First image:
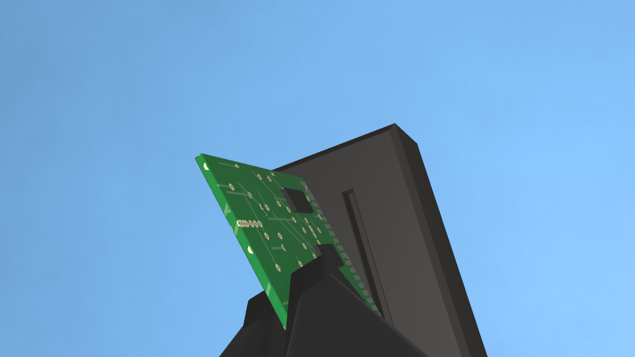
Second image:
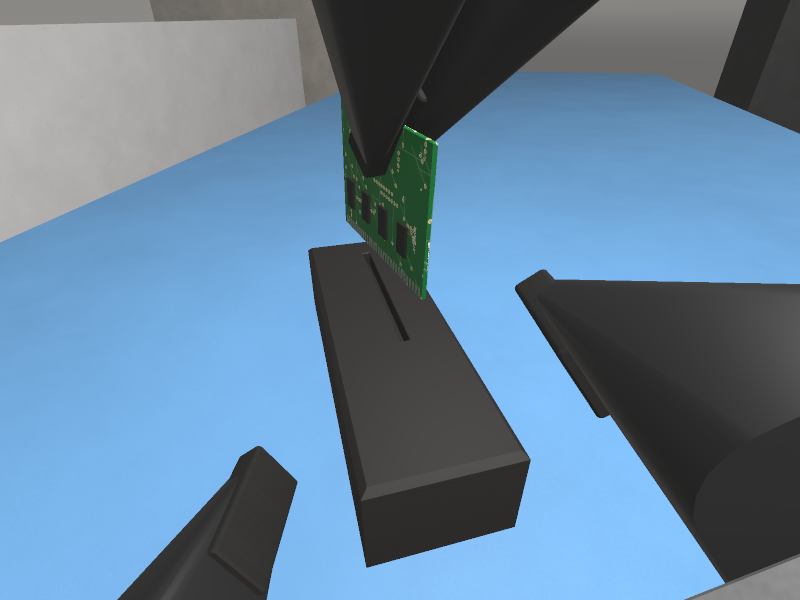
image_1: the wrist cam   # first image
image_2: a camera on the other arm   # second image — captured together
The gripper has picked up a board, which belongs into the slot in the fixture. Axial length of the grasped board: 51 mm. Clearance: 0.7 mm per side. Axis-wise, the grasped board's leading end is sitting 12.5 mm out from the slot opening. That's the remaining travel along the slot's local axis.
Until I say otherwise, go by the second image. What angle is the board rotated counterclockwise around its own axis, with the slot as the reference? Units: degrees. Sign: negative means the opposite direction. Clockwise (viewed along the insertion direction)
13
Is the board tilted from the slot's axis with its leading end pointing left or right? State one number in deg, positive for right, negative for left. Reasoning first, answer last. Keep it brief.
Leading end at [380, 255]
20 mm back along its center line: [380, 205]
If it were straight, that would be at [379, 204]
The difference has a component of 1.9 px right
At about 2.83 px/mm, that's 1.9 / 2.83 = 0.7 mm
Its tail end leans asin(0.7 / 20) = 2° that way, so its leading end points left
=> -2
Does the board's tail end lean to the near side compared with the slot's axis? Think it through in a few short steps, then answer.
Leading end at [380, 255]
20 mm back along its center line: [380, 205]
If it were straight, that would be at [379, 204]
The difference has a component of 1.2 px to the near side
At about 1.02 px/mm, that's 1.2 / 1.02 = 1.2 mm
Its tail end leans asin(1.2 / 20) = 3° that way, so its leading end points to the far side
=> yes
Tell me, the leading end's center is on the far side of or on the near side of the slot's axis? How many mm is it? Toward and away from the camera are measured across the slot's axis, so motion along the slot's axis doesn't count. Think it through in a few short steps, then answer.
The second image: leading end at [380, 255], slot at [382, 289]
The first image: leading end at [365, 293], slot at [382, 310]
Let g be the gap along the axis, d the offset away from the second image's camera, and s the offset to the right in the second image
s ≈ -0.4 mm
In the second image it looks 13.2 mm out along the axis: 0.85 g + 0.52 d = 13.2
In the first image it looks -4.9 mm across the axis (down is positive): -0.99 d + 0.17 s = -4.9
Solving: g = 12.5 mm, d = 4.9 mm
=> far side, 4.9 mm
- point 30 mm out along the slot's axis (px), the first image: [345, 319]
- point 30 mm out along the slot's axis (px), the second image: [380, 216]
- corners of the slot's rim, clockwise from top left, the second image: [362, 253], [369, 252], [409, 339], [400, 341]
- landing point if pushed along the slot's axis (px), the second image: [381, 283]
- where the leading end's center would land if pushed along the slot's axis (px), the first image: [379, 291]
